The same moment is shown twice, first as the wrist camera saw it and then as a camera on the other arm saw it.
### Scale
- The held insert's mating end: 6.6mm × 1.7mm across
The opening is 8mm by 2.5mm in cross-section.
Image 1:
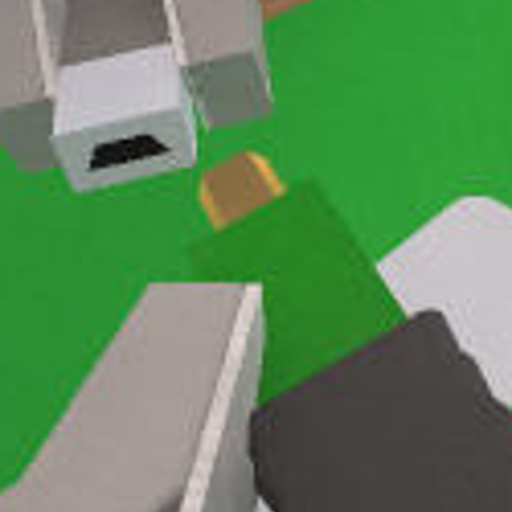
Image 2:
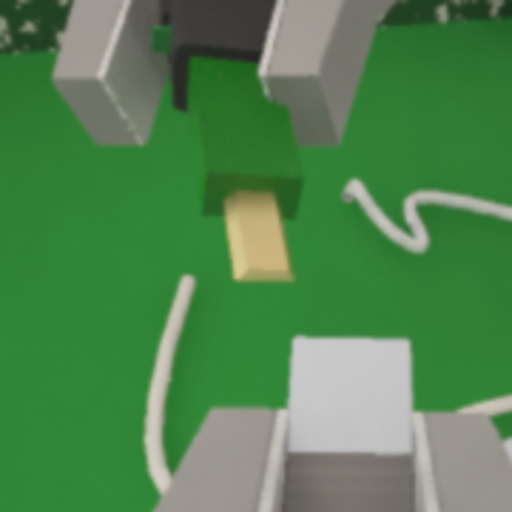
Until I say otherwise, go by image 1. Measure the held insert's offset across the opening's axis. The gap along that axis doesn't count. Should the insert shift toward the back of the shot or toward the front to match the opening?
Toward the back
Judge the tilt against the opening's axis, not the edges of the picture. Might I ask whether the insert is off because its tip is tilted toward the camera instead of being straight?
No
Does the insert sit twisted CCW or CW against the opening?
It sits twisted 12° CCW.
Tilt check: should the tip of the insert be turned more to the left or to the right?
right
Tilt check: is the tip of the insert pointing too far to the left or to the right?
left
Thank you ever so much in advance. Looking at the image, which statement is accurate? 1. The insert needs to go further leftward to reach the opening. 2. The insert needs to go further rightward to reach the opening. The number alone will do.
1
